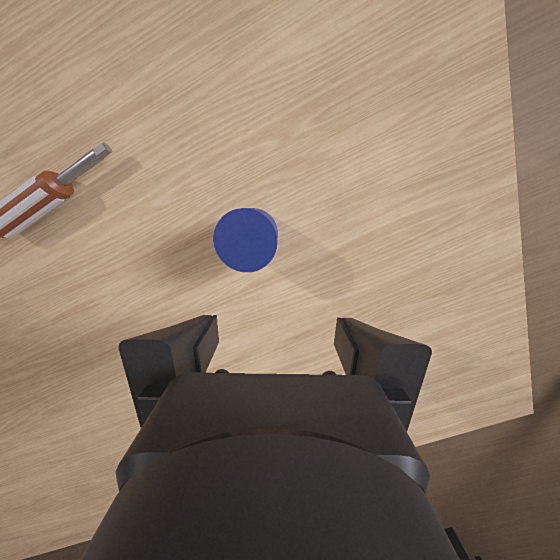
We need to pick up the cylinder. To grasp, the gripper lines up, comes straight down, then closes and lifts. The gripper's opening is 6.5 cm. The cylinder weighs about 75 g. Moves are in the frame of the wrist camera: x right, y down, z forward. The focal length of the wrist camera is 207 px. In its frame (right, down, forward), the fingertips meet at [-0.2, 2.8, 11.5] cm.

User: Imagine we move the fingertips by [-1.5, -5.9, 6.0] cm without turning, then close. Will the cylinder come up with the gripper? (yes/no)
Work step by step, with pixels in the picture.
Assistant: Open fingertips: [221, 242] and [298, 243]
Their height above the table: 2.1 cm
Way in: clear.
The fingers overlap it by 3.4 cm from their tips.
Width at the pads: 4.3 cm
Once gripped, the pads press on it head-on.
Weight: about 75 g
Center of mass: [250, 236], 0.6 cm horizontally from the middle of where it's gripped
The pads can hold that.
Answer: yes
